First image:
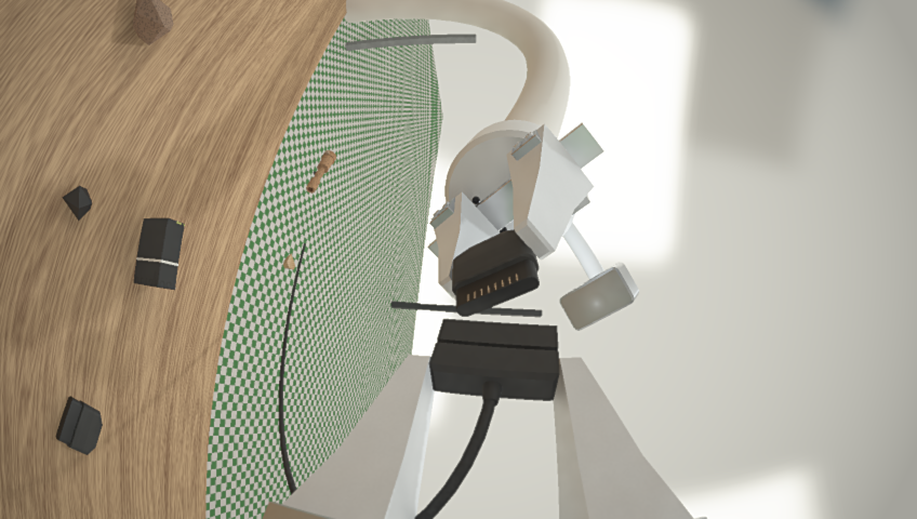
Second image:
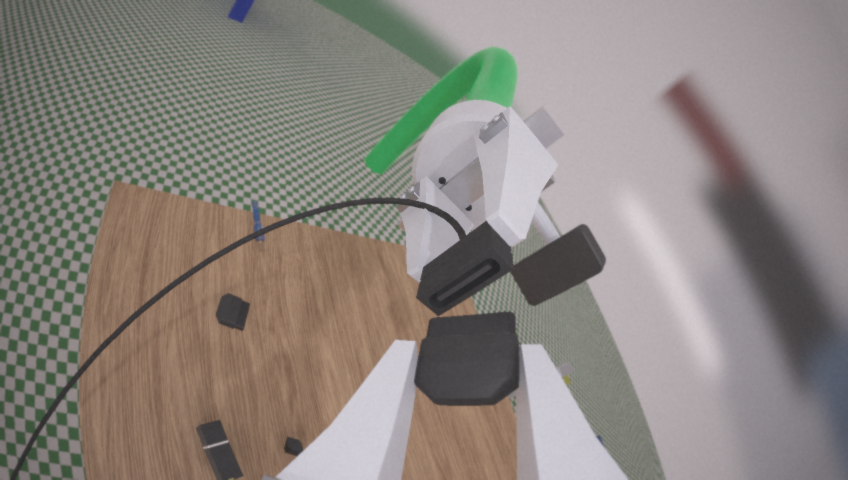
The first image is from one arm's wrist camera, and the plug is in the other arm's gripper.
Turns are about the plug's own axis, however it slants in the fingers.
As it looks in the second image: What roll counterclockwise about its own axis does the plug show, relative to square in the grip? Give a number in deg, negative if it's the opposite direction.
15
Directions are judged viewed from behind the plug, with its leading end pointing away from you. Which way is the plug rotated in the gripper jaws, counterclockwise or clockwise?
Counterclockwise
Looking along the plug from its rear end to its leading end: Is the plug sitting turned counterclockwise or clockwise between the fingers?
Counterclockwise
